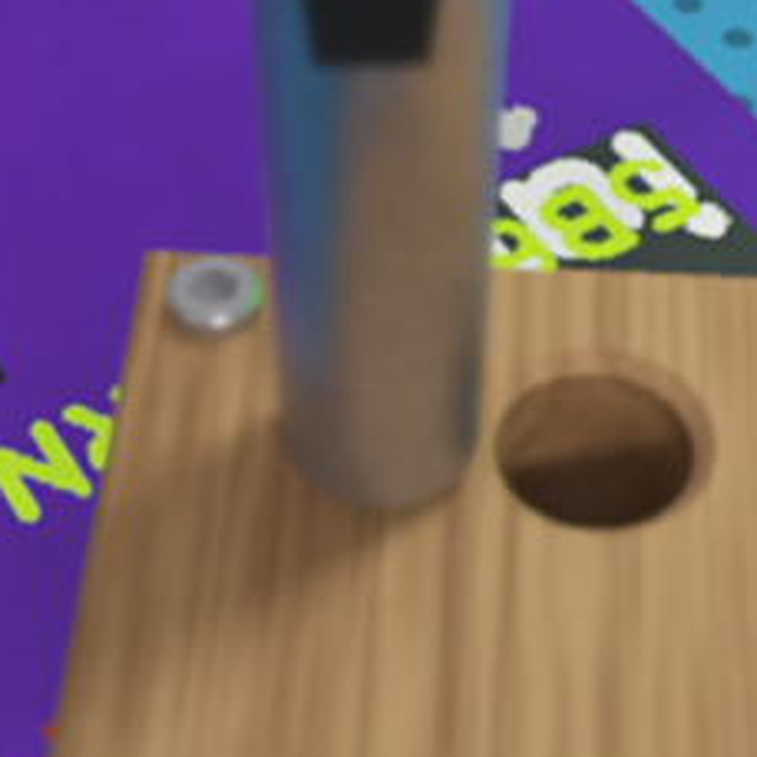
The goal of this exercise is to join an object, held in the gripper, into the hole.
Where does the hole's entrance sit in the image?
[595, 437]
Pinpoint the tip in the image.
[380, 436]
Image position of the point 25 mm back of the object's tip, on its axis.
[379, 115]
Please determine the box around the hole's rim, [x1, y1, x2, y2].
[494, 361, 697, 519]
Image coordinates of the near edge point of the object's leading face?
[373, 503]
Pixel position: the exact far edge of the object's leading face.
[388, 372]
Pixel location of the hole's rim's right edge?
[698, 444]
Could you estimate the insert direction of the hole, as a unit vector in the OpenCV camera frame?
[0.02, 0.56, 0.83]
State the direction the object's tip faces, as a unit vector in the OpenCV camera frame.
[0.02, 0.56, 0.83]
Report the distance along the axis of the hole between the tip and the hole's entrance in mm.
0.7 mm
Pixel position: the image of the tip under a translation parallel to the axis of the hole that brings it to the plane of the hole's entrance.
[381, 444]
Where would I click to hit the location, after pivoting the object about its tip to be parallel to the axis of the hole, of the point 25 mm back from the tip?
[379, 115]
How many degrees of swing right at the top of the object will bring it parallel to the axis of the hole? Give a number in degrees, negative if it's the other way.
0
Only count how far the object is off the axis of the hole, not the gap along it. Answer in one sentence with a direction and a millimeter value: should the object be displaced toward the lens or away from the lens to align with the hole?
It should be displaced 1.6 mm away from the lens.
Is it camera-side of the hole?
Yes.
